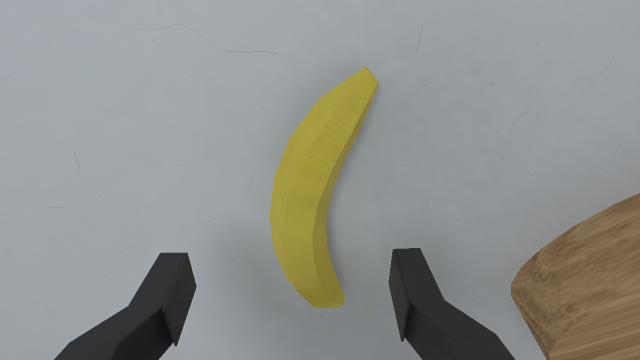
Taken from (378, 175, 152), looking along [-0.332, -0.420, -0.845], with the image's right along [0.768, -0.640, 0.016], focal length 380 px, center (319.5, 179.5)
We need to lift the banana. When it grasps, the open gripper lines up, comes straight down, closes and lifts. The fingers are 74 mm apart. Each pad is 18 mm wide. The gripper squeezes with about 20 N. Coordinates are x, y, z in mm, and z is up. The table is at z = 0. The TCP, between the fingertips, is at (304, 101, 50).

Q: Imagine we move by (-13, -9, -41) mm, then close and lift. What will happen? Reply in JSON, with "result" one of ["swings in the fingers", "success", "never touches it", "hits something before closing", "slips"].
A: {"result": "success"}
